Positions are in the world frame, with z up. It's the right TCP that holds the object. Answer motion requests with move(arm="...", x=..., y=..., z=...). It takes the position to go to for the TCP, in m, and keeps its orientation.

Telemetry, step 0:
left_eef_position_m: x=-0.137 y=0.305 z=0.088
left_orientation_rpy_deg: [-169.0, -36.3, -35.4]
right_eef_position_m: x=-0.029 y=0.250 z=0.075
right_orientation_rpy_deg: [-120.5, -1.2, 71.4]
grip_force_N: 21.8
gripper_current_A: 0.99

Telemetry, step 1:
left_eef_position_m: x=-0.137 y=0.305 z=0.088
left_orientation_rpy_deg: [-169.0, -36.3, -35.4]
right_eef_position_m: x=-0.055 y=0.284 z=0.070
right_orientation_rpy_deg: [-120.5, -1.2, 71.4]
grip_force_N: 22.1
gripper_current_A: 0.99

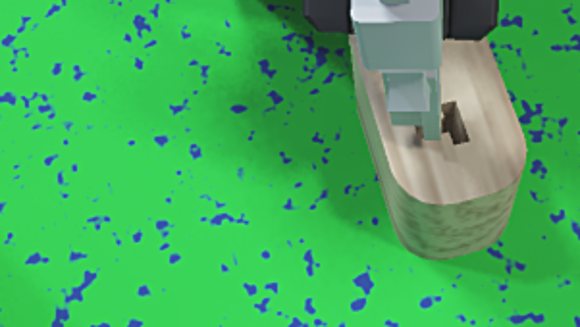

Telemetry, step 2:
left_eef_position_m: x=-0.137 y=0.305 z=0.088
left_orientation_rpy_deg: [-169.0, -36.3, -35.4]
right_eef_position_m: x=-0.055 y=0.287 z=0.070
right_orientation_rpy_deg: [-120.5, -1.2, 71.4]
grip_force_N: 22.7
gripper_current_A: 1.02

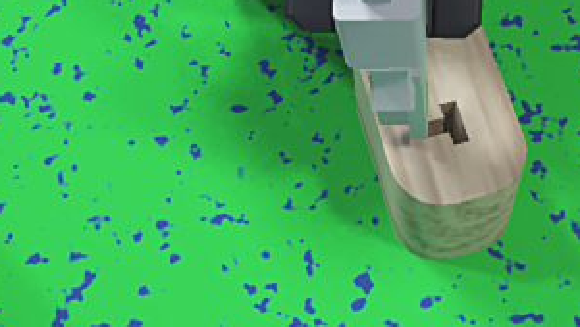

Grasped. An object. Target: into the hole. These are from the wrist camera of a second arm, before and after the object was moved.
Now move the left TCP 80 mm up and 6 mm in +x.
move(arm="left", x=-0.131, y=0.305, z=0.168)
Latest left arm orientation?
[-169.0, -36.3, -35.4]
